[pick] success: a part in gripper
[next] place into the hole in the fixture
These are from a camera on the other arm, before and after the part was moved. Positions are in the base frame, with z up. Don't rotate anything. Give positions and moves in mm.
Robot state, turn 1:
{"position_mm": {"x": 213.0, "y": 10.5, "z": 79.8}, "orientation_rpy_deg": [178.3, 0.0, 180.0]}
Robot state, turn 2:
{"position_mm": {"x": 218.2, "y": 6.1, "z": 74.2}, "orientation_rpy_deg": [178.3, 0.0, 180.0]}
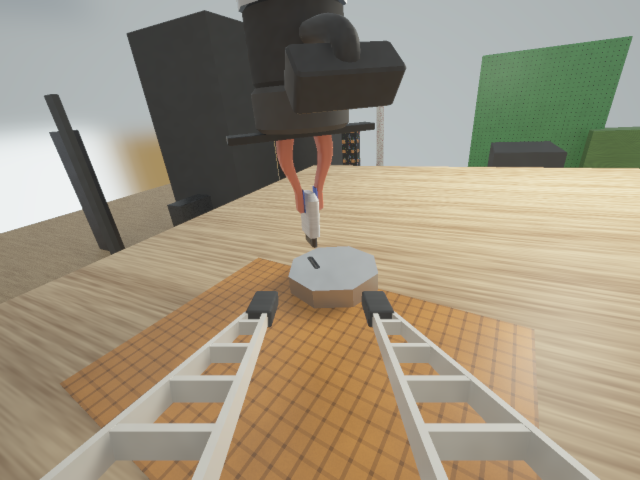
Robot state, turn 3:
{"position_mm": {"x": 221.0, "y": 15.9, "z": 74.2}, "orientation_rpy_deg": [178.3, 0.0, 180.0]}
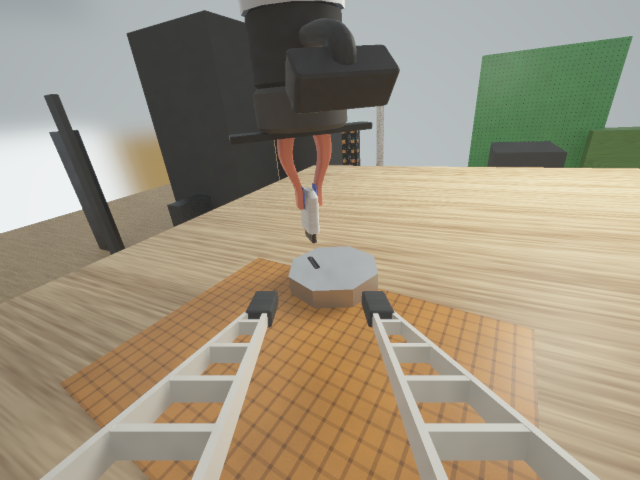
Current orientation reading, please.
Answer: [178.3, 0.0, 180.0]
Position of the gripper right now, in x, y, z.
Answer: {"x": 221.0, "y": 15.9, "z": 74.2}
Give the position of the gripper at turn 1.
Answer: {"x": 213.0, "y": 10.5, "z": 79.8}
